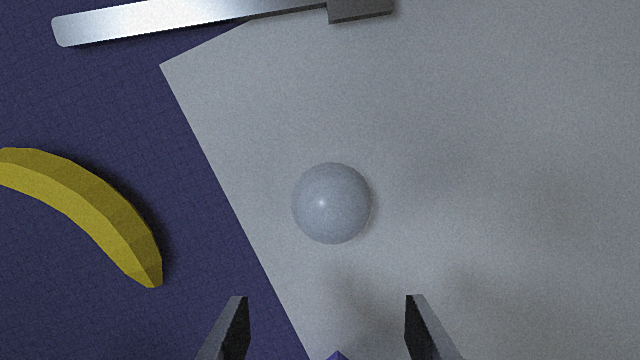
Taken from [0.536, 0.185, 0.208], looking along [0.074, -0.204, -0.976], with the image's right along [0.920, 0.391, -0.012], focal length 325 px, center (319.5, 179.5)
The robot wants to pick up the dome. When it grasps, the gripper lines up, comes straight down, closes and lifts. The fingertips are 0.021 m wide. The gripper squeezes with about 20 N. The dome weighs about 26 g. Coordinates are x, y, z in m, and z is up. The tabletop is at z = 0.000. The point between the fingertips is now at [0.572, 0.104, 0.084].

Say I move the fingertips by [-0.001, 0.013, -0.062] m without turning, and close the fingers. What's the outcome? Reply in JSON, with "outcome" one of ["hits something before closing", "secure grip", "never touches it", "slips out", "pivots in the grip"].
{"outcome": "slips out"}

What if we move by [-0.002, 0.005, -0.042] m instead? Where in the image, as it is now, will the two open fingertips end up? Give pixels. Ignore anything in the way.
[267, 261] and [388, 260]

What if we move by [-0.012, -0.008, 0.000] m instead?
[217, 322] and [371, 321]

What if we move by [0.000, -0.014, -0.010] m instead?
[244, 328] and [386, 327]

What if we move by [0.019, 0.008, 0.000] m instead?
[296, 319] and [451, 317]
